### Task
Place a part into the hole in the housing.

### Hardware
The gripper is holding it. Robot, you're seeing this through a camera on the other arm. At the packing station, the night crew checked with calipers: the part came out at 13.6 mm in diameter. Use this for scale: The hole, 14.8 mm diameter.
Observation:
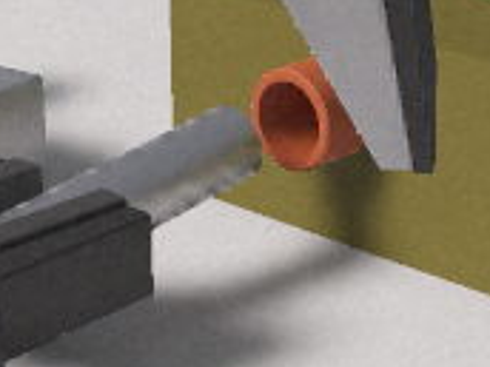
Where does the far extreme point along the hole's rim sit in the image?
(261, 130)
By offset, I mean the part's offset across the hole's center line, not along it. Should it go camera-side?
Yes.
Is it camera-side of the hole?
No.
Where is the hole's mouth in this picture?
(288, 121)
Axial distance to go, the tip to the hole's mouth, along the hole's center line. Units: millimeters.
9.7 mm
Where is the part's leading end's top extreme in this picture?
(218, 106)
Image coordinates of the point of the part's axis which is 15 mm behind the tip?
(175, 172)
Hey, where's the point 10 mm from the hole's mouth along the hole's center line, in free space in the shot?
(249, 135)
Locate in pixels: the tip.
(234, 141)
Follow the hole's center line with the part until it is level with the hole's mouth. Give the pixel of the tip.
(271, 128)
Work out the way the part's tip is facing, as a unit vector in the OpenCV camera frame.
[0.64, -0.42, 0.64]
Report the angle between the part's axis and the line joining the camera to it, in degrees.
48.9
